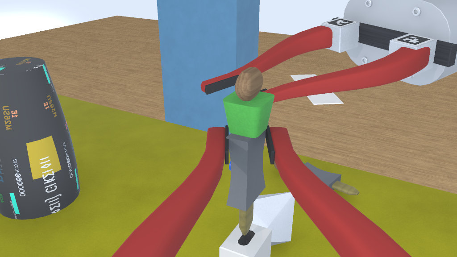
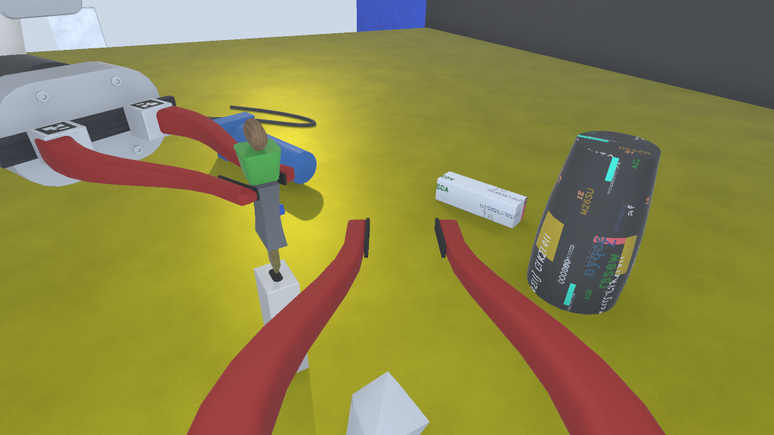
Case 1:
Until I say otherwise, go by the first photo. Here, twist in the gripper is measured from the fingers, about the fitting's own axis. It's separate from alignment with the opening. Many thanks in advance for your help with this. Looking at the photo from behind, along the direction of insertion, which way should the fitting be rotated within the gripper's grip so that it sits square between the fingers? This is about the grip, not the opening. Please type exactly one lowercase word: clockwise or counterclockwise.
counterclockwise
